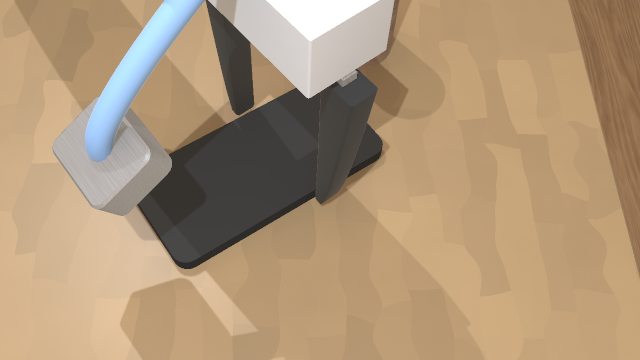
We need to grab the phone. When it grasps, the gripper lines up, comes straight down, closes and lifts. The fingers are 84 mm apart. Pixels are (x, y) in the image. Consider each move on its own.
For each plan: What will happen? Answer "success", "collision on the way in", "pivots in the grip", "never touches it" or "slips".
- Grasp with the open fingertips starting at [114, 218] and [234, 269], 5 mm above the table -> slips
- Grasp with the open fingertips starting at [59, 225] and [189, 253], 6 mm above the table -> collision on the way in
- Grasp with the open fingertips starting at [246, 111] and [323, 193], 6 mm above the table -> success
